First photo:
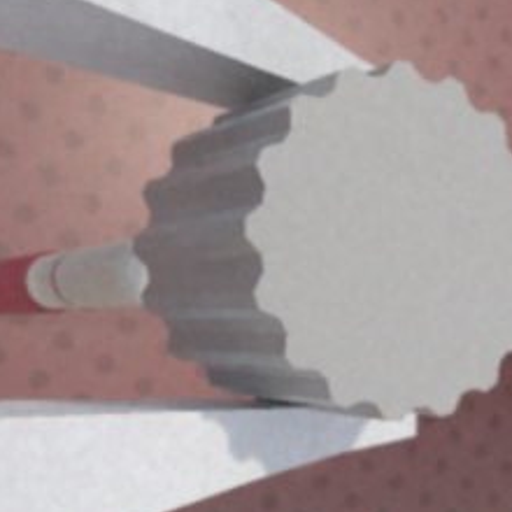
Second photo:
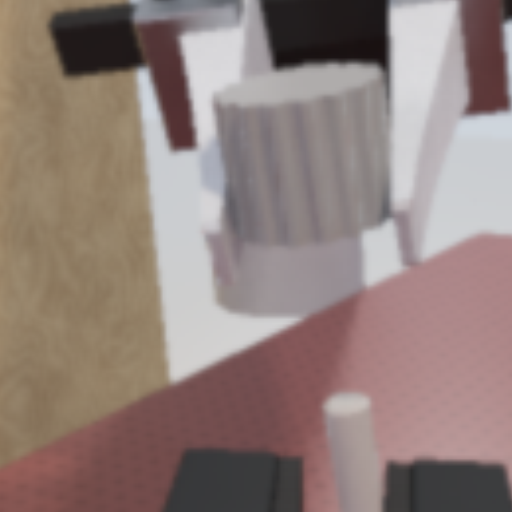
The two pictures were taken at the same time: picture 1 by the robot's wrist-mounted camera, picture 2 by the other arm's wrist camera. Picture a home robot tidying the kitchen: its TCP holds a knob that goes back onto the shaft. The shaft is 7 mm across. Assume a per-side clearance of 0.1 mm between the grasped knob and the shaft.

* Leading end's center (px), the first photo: (280, 257)
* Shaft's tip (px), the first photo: (154, 270)
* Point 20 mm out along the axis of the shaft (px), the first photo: (237, 261)
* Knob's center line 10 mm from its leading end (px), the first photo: (342, 251)
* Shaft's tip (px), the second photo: (345, 399)
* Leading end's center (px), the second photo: (317, 219)
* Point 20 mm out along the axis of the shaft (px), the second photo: (326, 272)
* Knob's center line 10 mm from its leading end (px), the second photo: (306, 150)
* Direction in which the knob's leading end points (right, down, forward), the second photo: [0.14, 0.92, 0.38]
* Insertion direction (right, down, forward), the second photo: [0.13, 0.92, 0.38]
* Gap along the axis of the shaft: 28.0 mm
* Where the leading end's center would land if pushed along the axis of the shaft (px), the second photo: (345, 399)
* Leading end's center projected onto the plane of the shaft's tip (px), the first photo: (155, 271)
